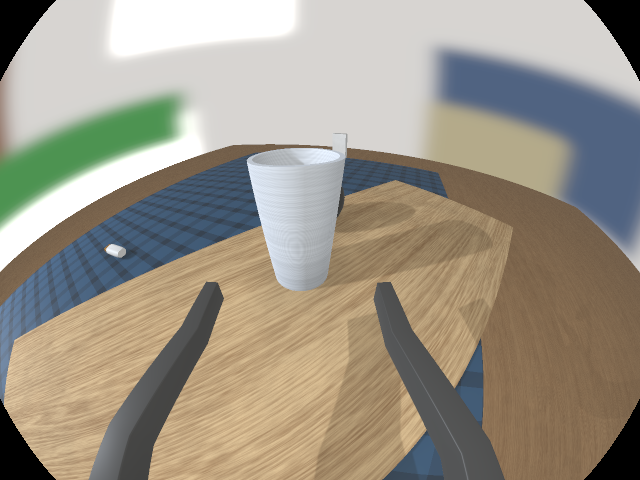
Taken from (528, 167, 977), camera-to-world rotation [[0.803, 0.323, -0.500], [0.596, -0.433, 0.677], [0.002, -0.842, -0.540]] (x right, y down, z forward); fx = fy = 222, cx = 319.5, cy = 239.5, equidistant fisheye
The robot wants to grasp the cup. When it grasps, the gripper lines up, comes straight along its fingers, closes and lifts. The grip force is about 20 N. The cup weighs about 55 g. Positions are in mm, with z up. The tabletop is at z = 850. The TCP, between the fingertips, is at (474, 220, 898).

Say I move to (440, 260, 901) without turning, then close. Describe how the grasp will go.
It slips out as the fingers close.

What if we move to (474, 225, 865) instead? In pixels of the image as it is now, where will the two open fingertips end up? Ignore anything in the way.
(243, 323) and (369, 323)

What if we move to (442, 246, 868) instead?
(237, 281) and (343, 281)
